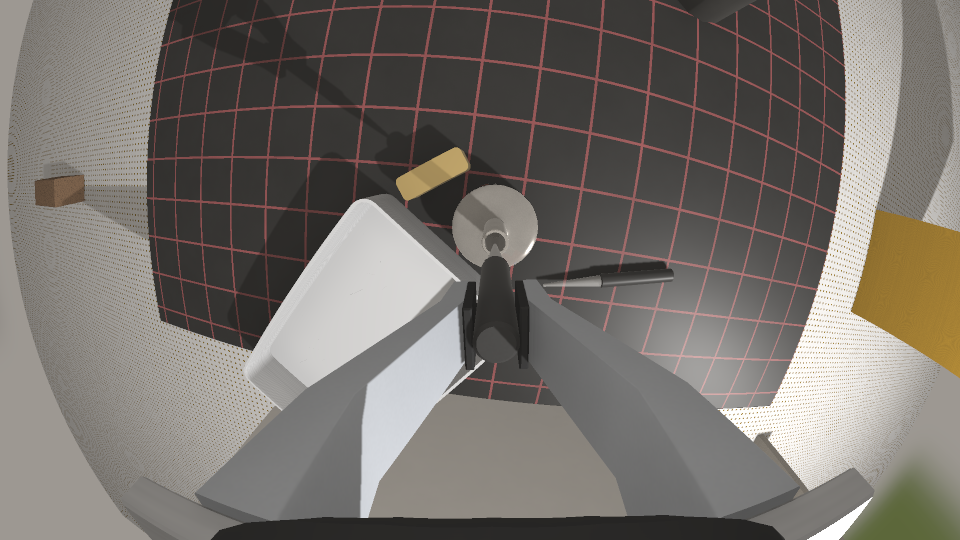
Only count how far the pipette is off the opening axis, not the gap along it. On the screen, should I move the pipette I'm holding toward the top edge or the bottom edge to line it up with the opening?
top

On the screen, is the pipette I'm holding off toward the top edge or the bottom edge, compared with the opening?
bottom
